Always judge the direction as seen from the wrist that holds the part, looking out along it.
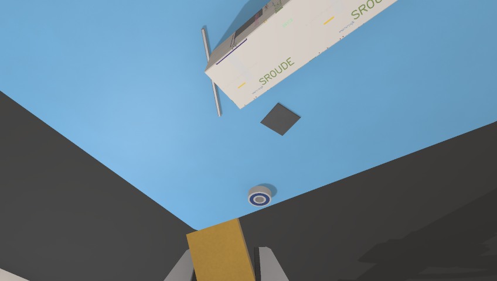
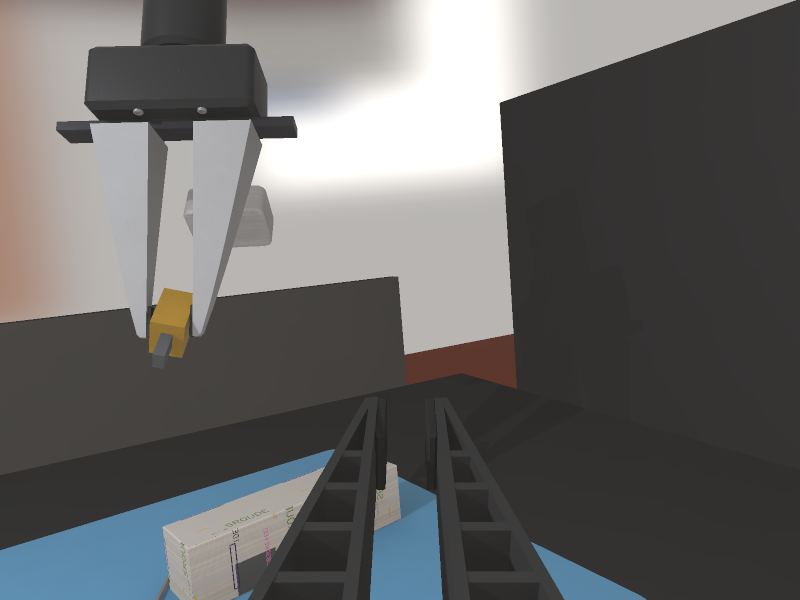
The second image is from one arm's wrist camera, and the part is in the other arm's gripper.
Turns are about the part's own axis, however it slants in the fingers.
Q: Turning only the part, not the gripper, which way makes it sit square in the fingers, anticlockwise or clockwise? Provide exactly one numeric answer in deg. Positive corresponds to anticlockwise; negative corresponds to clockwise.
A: -17
